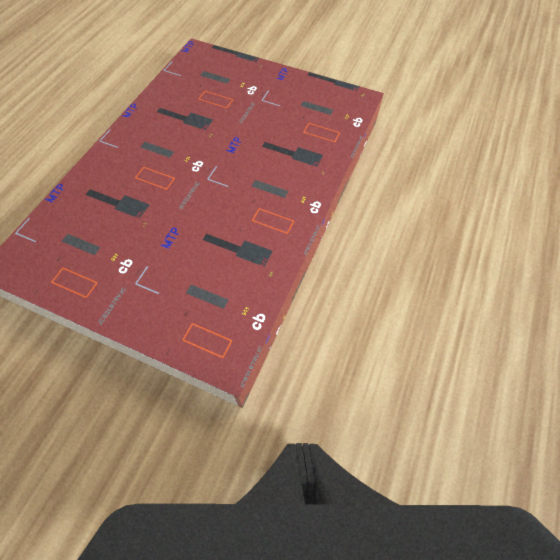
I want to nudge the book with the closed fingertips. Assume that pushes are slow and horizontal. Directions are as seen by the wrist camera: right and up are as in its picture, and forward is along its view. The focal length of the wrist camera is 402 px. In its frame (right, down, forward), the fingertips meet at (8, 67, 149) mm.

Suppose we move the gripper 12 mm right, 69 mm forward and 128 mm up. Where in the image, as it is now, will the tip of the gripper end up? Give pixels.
(316, 167)

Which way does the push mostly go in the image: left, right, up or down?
up

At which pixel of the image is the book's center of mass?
(211, 185)

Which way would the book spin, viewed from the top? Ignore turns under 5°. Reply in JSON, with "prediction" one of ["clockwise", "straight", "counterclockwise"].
{"prediction": "counterclockwise"}
